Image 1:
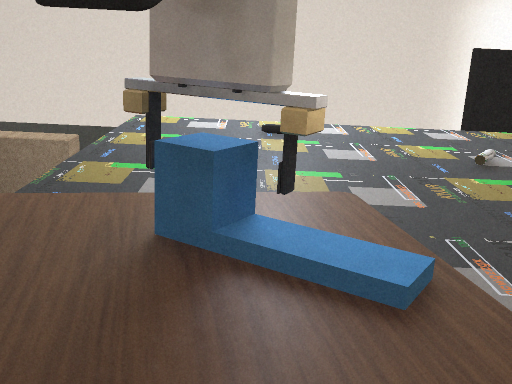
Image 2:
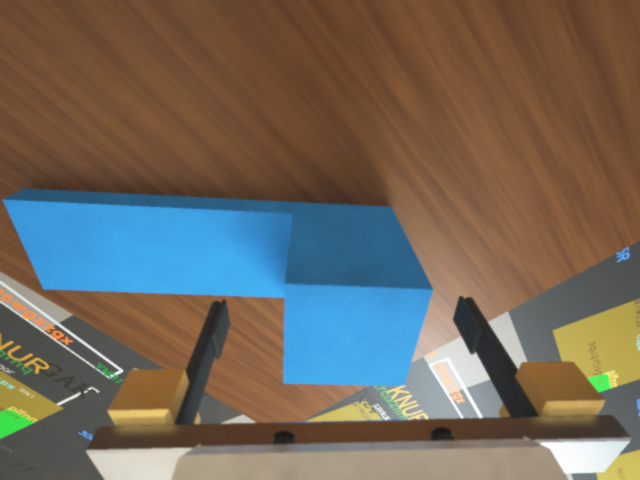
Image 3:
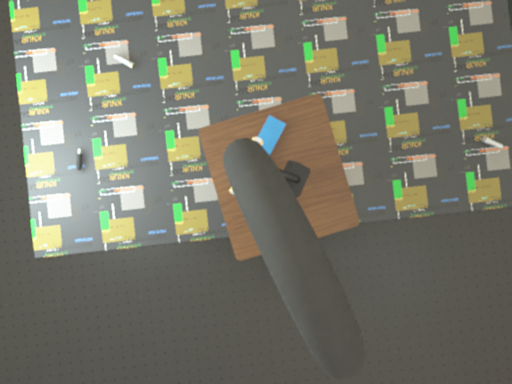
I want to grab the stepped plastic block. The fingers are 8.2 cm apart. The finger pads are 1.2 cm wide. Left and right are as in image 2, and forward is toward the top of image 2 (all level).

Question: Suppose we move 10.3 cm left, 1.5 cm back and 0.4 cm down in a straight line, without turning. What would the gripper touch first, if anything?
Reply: The stepped plastic block
